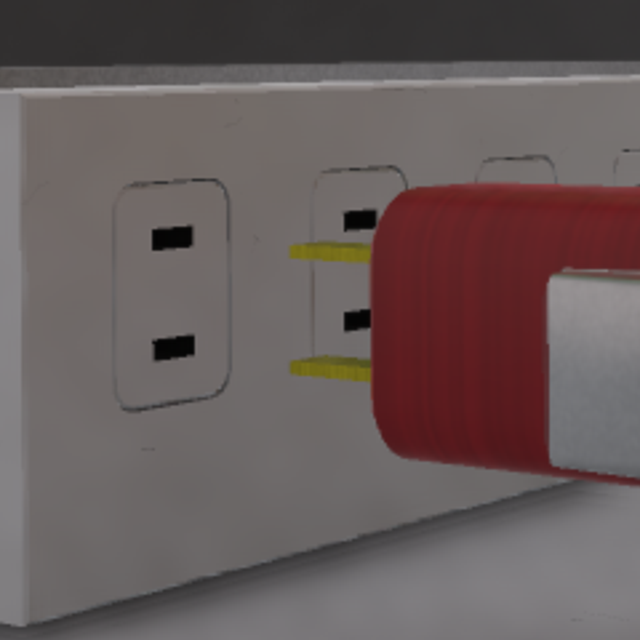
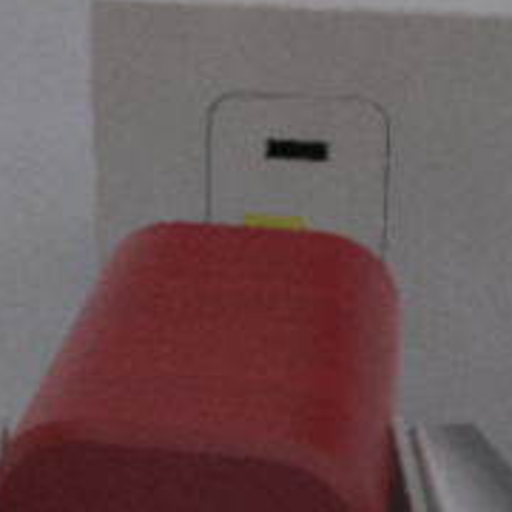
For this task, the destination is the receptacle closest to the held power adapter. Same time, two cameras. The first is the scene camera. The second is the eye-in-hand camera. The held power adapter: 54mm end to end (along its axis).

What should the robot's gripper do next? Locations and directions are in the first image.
It's lined up and straight, so push it straight in.
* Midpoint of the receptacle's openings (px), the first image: (173, 292)
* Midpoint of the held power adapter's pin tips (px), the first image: (304, 307)
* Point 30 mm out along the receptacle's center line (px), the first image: (381, 308)
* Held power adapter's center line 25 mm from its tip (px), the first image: (493, 321)
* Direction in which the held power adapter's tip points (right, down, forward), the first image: [-0.78, 0.01, 0.62]
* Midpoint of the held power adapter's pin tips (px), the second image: (273, 277)
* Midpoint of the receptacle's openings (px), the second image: (295, 201)
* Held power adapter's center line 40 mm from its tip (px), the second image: (210, 495)
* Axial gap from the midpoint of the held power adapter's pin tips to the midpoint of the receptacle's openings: 19.5 mm
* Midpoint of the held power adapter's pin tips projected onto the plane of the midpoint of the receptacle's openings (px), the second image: (294, 205)
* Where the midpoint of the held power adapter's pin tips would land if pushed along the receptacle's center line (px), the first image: (172, 297)
